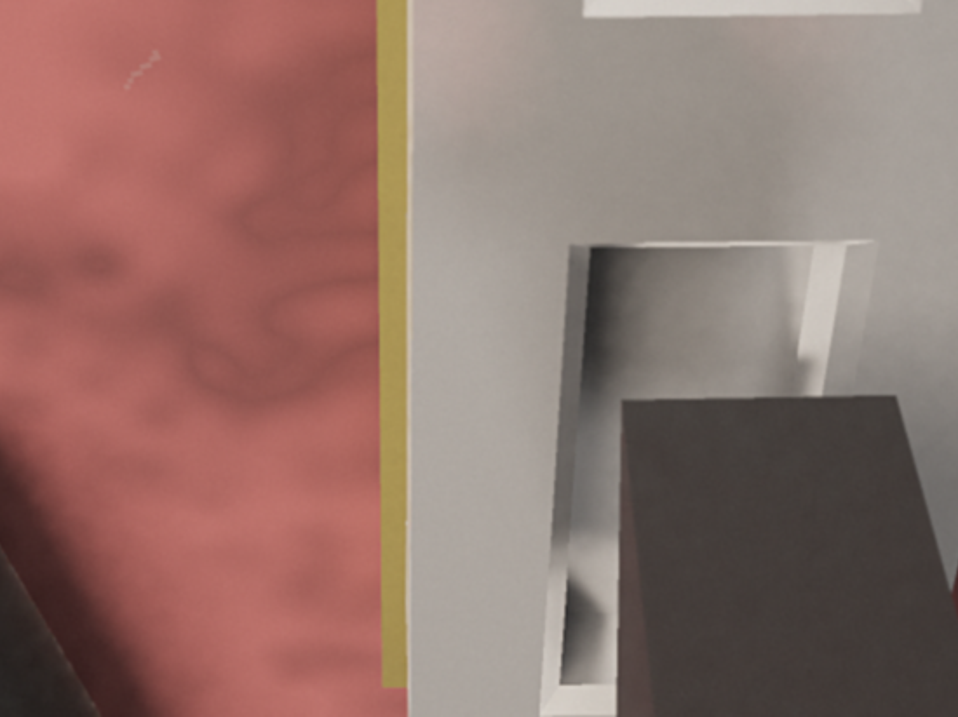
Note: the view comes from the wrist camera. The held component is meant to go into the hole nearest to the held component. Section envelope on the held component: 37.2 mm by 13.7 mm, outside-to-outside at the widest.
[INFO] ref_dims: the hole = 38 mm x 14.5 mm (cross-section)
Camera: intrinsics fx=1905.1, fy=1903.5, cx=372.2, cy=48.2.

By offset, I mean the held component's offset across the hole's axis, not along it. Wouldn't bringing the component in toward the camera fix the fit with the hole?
No

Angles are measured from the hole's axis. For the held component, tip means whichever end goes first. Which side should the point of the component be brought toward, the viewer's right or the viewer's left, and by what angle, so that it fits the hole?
The viewer's left, 2.4°

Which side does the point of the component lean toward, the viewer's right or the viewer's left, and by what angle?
The viewer's right, 2.4°

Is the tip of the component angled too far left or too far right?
Too far right

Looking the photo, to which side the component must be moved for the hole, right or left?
Left

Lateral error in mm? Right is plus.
1 mm

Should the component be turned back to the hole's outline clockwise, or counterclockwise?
clockwise
